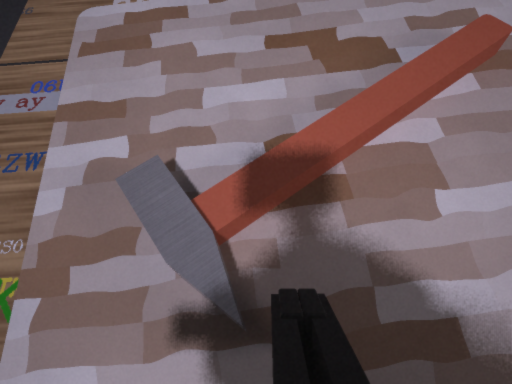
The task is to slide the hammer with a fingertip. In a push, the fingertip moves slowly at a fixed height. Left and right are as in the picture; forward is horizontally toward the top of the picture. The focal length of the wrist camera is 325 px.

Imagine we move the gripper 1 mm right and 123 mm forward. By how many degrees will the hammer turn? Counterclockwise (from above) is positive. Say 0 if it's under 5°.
36
